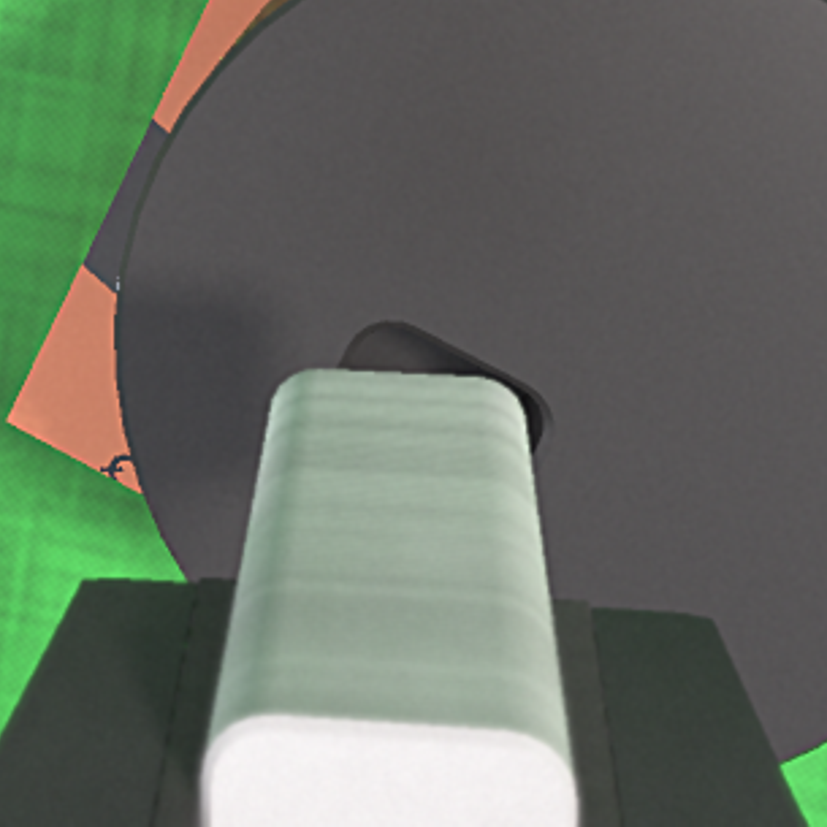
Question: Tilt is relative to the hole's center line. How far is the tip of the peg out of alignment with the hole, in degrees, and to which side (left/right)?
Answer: 4 degrees, left
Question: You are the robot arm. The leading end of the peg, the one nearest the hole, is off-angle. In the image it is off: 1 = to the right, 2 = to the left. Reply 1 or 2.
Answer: 2
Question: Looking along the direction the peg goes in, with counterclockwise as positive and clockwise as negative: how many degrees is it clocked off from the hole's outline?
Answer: 25°
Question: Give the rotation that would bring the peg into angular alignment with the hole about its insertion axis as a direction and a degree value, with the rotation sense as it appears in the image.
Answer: clockwise 25 deg
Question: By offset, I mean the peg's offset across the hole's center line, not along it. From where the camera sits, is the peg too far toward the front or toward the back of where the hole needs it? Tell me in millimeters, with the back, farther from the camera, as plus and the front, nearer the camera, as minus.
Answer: -9.9 mm
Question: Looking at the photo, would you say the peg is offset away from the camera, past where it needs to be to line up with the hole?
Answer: No
